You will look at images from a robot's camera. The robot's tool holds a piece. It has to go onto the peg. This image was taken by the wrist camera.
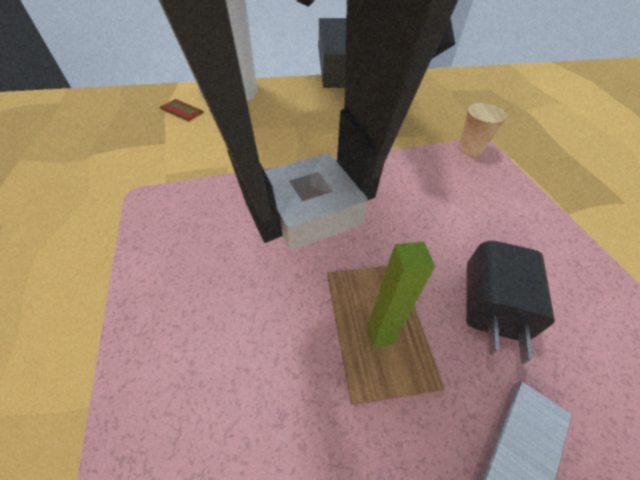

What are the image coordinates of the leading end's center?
[310, 210]

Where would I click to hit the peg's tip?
[414, 254]

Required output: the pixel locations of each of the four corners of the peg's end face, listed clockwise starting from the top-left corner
[394, 244], [424, 241], [435, 266], [404, 269]

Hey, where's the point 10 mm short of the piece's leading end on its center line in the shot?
[310, 187]

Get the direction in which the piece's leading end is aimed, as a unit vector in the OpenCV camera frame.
[-0.02, 0.63, 0.77]

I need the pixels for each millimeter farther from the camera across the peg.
2.6

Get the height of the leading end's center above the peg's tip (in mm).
2.5 mm

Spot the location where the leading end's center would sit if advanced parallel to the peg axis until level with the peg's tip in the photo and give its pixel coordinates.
[310, 215]

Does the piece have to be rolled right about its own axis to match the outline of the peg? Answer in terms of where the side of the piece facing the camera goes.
No

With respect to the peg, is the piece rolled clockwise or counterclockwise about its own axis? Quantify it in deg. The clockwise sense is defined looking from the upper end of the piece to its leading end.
Counterclockwise, 18°

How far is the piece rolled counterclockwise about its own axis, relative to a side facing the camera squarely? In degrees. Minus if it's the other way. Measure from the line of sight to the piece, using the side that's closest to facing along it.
25

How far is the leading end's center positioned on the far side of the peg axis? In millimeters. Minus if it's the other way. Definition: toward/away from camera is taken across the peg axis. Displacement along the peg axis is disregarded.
8.3

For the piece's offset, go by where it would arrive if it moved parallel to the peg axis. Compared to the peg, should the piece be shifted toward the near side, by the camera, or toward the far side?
Toward the near side, 8.3 mm.

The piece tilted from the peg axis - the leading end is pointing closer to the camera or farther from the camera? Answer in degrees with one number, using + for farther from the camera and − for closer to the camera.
0
